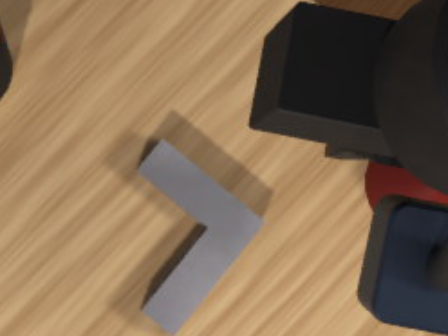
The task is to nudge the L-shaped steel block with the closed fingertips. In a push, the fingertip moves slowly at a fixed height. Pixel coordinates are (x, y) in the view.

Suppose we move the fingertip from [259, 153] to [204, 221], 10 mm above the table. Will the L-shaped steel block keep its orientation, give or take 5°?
Yes
